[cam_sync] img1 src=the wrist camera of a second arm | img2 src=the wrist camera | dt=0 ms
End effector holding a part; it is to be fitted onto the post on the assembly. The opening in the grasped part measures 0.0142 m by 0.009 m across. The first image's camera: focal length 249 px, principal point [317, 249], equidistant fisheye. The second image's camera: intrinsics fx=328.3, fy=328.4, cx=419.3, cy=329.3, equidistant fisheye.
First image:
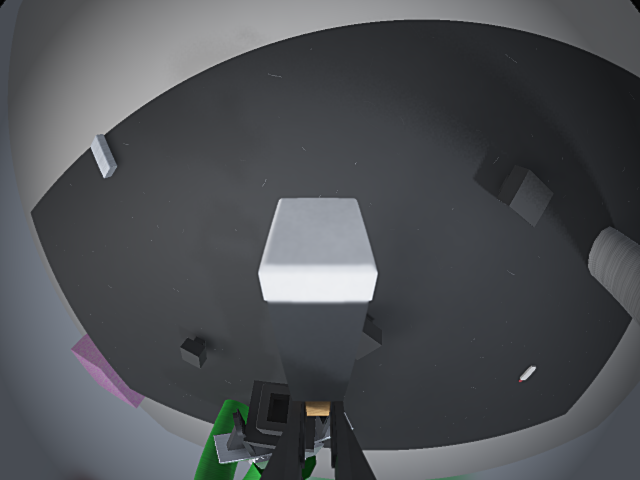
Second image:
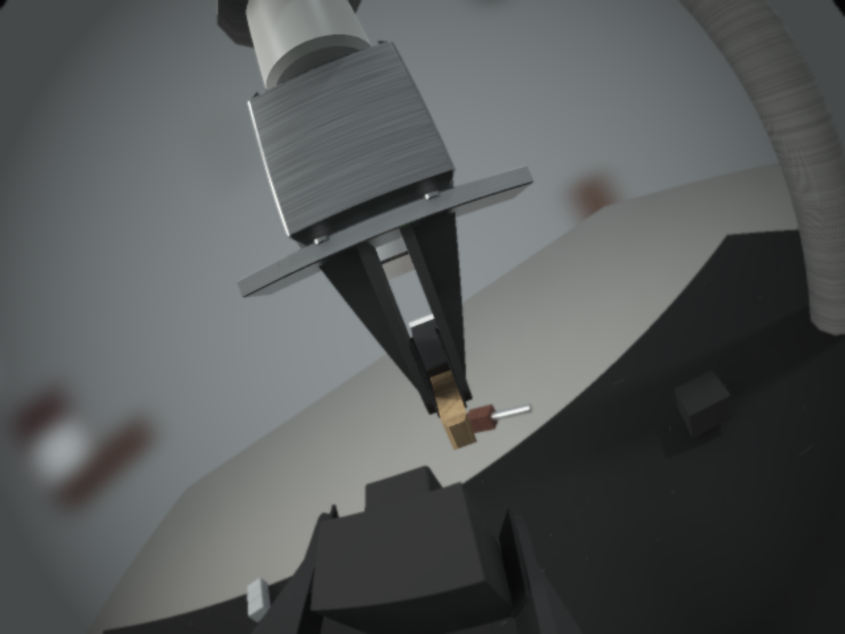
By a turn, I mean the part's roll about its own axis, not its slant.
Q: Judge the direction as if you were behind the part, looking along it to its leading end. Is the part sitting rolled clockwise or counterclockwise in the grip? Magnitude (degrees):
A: Counterclockwise, 23°
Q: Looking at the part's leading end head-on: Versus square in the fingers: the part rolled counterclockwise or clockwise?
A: Clockwise
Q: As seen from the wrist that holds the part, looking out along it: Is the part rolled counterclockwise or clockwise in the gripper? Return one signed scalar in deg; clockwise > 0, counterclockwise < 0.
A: -23
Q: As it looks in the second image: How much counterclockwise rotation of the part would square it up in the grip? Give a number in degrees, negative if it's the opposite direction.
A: -23
